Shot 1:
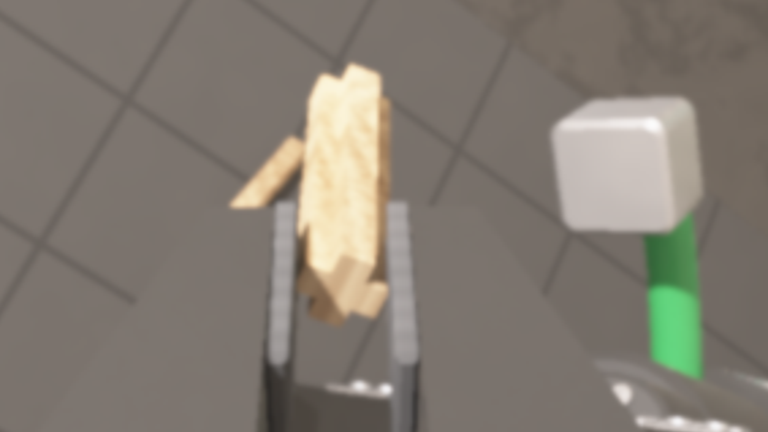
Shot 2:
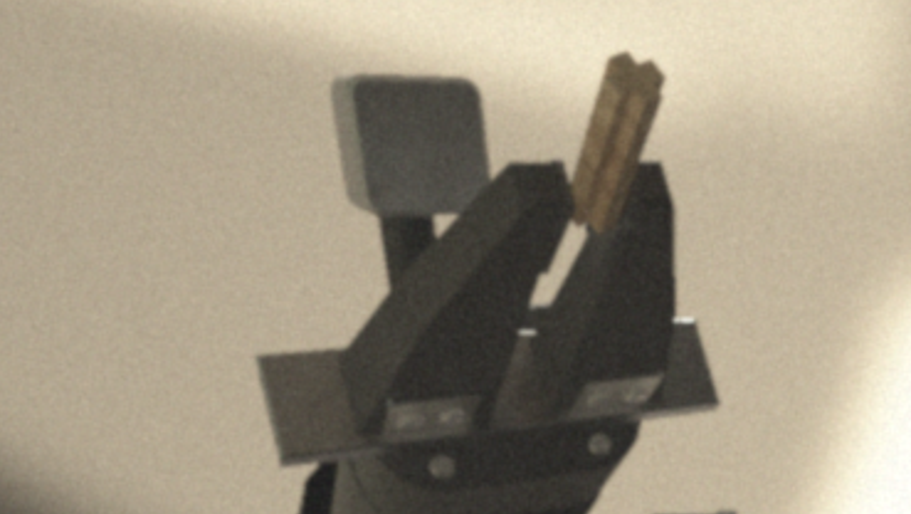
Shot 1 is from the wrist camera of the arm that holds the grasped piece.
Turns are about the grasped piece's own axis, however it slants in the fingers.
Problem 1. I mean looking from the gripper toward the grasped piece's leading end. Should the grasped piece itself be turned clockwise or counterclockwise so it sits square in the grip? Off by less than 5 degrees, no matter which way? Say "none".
Counterclockwise

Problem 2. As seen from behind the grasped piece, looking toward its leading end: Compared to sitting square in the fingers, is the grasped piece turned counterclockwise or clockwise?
Clockwise
